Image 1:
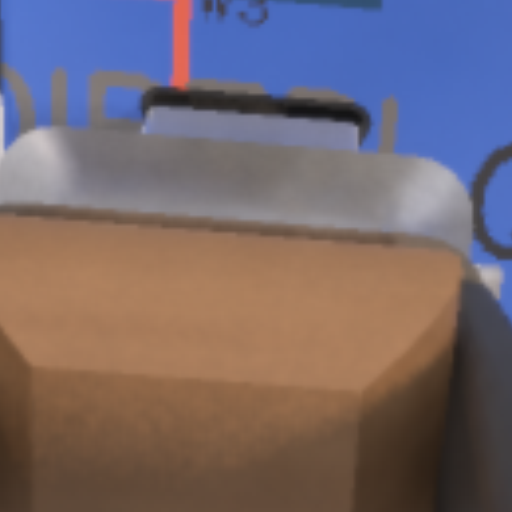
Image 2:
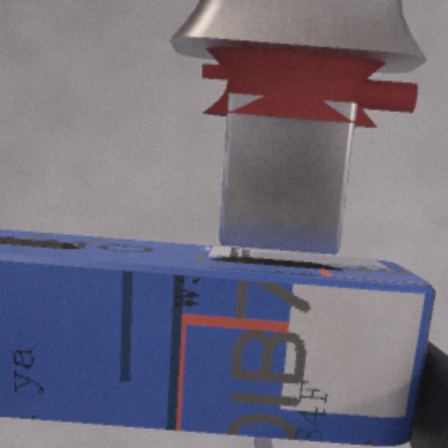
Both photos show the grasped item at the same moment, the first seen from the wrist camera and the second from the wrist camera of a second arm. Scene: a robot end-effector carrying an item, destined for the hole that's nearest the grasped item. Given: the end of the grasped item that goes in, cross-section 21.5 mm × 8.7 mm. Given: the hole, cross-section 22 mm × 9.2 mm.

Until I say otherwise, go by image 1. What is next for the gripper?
It's lined up and straight, so slide it straight in.
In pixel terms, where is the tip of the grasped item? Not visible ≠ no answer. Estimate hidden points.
[252, 153]
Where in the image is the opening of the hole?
[254, 147]
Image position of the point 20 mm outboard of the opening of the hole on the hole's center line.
[242, 212]
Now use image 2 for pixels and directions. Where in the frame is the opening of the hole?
[276, 262]
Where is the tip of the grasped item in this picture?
[278, 248]
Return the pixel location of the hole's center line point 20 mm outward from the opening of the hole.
[287, 145]
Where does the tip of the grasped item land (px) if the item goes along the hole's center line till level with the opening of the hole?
[276, 262]
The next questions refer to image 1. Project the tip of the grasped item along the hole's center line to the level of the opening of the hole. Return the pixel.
[254, 146]
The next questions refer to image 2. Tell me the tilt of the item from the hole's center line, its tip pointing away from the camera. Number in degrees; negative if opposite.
0
